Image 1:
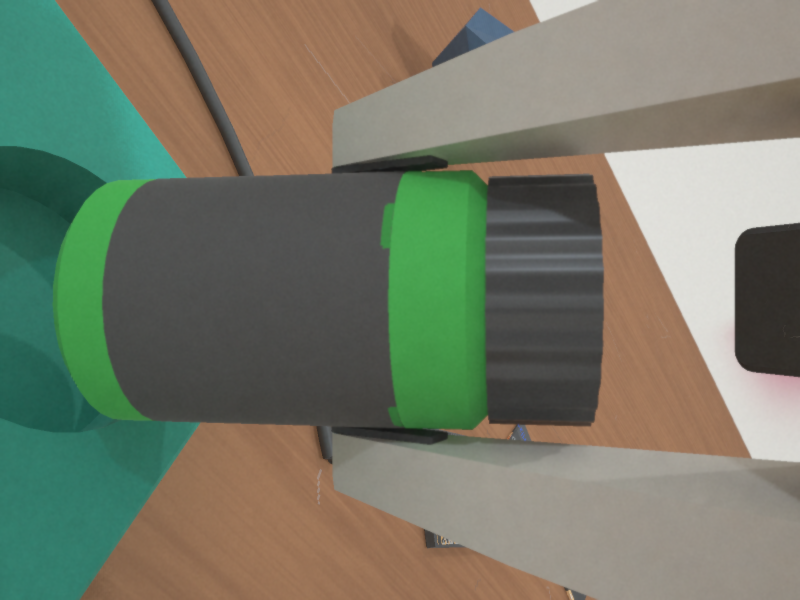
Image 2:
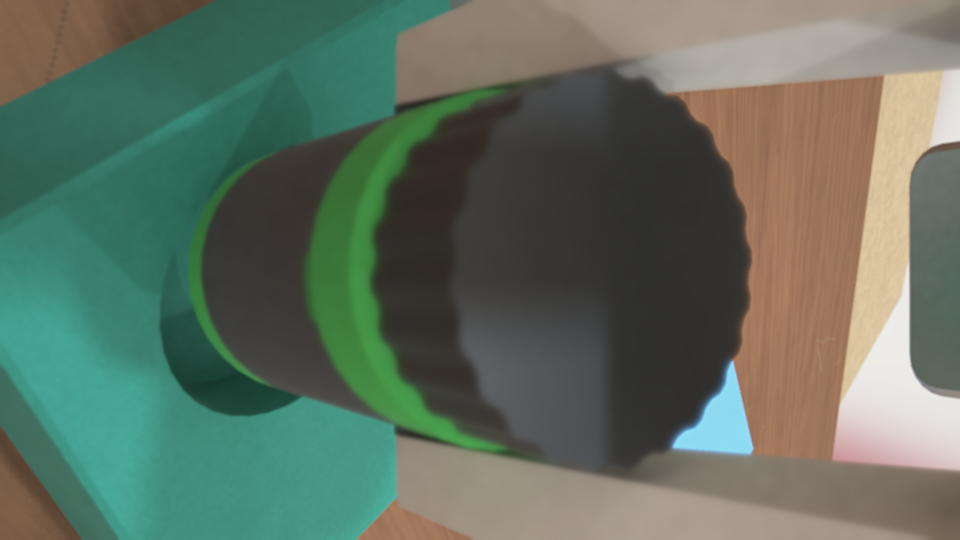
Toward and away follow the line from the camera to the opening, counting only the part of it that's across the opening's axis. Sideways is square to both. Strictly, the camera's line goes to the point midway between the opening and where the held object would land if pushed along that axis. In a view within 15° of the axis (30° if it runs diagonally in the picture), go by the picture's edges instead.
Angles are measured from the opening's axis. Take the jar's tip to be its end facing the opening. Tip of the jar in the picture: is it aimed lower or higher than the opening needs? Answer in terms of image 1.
higher

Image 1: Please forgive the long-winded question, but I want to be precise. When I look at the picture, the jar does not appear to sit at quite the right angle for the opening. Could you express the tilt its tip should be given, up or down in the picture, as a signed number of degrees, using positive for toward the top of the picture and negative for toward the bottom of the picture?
-24°

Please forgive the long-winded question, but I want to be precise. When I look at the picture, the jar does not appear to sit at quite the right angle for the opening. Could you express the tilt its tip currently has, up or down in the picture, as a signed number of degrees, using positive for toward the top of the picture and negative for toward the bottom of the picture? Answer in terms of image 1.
+24°

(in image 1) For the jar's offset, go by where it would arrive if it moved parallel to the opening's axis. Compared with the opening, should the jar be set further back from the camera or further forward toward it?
Further forward

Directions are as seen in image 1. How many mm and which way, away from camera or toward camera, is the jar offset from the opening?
1.6 mm away from the camera.

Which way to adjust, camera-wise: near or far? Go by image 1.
Near.

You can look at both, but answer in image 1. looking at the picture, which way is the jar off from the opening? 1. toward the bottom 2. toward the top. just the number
1

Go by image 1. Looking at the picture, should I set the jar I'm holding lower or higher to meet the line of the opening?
higher

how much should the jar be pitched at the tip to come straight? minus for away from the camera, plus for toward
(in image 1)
-14°

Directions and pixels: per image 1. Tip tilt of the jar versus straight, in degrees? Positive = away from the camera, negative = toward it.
-14°
